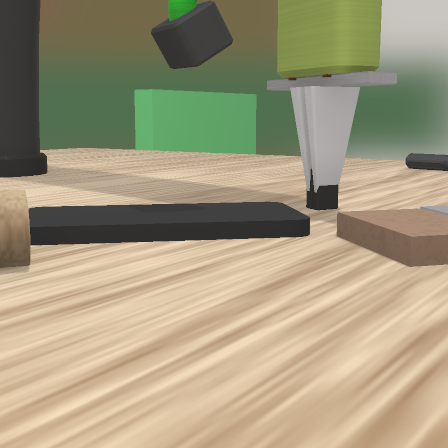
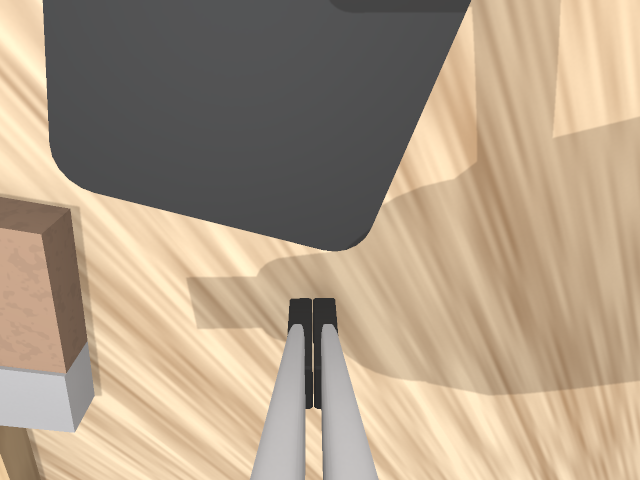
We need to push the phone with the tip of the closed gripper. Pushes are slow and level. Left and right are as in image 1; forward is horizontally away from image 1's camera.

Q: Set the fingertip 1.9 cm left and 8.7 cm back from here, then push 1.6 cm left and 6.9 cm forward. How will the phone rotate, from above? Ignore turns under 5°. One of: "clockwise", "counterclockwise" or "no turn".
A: counterclockwise
